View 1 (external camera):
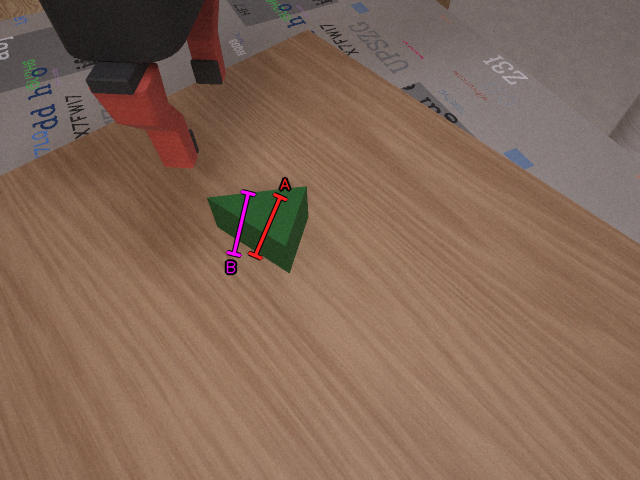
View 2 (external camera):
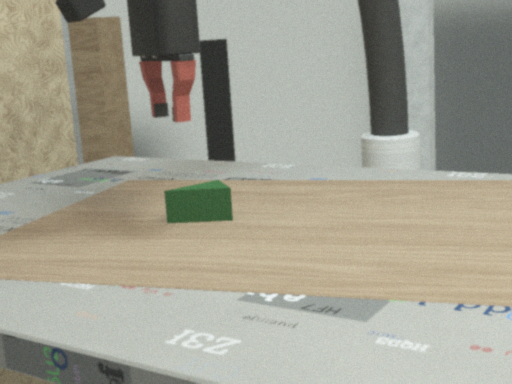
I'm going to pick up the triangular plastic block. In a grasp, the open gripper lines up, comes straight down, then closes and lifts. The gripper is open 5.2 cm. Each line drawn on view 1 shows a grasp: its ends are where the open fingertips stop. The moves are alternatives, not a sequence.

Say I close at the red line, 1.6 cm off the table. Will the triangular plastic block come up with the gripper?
Yes.

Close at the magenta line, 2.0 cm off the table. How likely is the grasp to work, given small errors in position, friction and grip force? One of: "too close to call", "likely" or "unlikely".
likely
